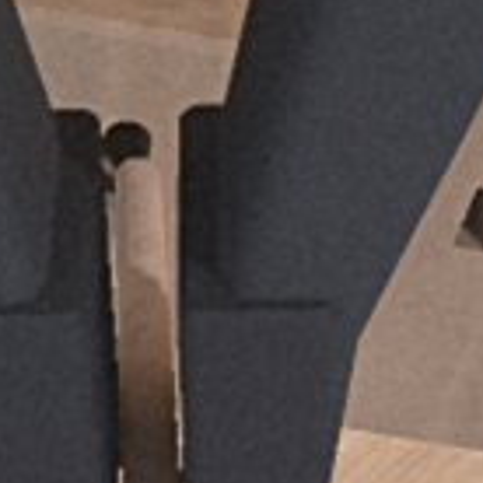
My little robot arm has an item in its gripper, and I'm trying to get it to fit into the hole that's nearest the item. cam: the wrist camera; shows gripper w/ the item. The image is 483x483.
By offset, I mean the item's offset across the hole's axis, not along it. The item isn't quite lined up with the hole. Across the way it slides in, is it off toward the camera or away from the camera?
away

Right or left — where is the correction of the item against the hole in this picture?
Left

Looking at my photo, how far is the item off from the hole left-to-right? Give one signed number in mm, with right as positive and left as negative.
+1.4 mm

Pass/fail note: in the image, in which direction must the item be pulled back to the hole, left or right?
Left

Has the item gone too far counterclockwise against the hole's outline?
Yes

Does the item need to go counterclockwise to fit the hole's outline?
No

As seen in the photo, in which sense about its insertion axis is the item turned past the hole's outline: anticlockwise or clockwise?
anticlockwise

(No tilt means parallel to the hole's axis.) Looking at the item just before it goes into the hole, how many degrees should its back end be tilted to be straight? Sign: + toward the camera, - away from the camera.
-8°

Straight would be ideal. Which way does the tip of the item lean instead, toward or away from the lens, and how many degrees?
Away from the lens, 8°

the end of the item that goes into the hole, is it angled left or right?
left
